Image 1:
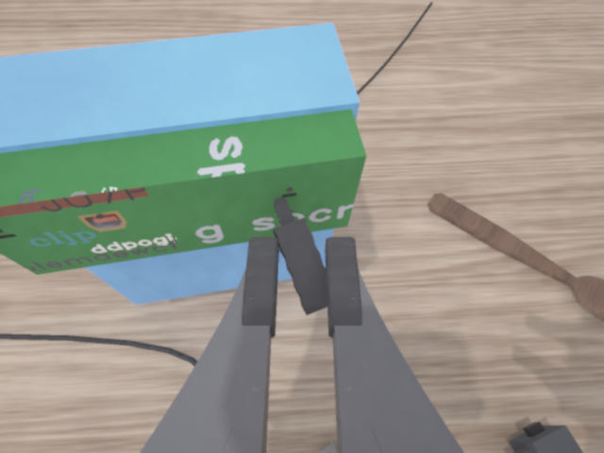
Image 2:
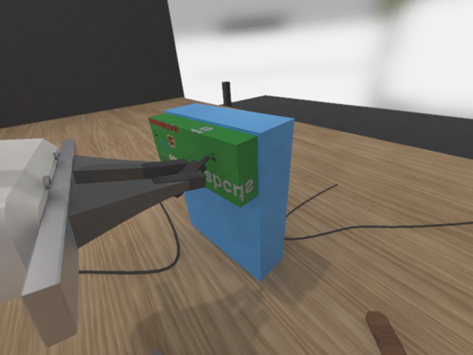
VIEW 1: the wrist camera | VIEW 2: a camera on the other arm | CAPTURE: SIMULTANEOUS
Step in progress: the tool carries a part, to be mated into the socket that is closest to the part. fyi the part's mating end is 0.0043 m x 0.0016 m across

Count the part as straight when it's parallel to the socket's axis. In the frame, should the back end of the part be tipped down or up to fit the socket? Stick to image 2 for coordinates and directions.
up

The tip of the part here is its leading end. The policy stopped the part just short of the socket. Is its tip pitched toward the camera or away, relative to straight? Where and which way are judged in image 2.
Its tip is pitched away from the camera.

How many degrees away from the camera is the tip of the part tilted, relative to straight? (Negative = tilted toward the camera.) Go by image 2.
4.3°

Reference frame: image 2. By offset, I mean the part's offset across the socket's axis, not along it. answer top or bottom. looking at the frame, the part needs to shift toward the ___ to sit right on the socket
bottom

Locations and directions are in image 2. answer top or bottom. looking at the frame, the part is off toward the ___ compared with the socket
top

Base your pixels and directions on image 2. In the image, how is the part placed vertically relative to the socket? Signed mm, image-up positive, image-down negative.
+3 mm

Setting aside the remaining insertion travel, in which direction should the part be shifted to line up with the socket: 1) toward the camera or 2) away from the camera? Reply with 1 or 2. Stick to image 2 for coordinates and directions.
1
